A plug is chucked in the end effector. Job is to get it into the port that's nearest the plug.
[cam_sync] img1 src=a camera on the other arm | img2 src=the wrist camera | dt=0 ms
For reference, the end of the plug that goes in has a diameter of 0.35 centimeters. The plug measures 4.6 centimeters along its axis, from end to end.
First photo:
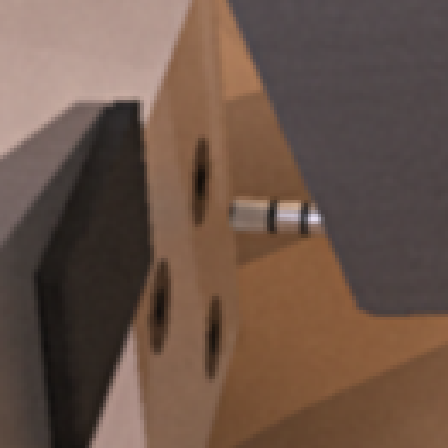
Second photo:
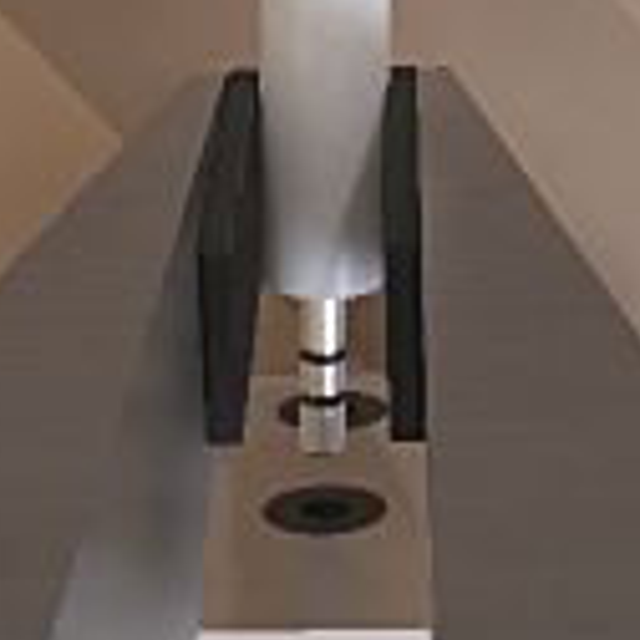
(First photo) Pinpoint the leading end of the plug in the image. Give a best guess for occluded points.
(231, 214)

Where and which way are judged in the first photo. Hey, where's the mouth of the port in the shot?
(200, 181)

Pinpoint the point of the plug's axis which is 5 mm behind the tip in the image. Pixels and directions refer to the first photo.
(277, 217)

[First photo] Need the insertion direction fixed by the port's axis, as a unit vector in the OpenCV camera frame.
[-1.00, -0.05, 0.08]

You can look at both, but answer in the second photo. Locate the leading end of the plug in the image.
(321, 451)

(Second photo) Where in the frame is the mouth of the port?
(325, 509)

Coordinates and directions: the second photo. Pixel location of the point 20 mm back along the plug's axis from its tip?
(323, 202)

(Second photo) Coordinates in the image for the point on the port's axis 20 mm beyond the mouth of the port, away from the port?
(317, 257)

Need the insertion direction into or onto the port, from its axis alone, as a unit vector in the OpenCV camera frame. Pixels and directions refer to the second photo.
[0.03, 0.97, 0.24]

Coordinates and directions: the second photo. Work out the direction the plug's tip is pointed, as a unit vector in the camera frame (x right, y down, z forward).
[-0.01, 0.97, 0.25]

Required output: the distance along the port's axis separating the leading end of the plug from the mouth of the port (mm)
3.1

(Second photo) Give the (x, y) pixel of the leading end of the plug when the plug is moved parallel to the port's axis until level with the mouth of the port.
(322, 488)

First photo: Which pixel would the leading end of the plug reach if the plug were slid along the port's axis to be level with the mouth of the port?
(203, 212)

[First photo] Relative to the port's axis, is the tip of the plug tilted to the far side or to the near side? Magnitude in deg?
2° to the far side

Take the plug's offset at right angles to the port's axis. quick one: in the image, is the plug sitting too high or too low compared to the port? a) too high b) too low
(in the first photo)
b

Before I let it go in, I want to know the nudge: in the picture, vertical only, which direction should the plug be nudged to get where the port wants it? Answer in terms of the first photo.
Up

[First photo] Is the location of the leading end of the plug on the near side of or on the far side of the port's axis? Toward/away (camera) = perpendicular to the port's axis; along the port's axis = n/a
Far side

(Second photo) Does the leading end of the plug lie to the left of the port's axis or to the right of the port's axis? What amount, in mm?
0.1 mm left

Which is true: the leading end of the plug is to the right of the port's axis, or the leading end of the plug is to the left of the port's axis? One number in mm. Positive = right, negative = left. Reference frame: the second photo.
-0.1

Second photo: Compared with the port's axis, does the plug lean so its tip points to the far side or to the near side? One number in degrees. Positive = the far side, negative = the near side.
1
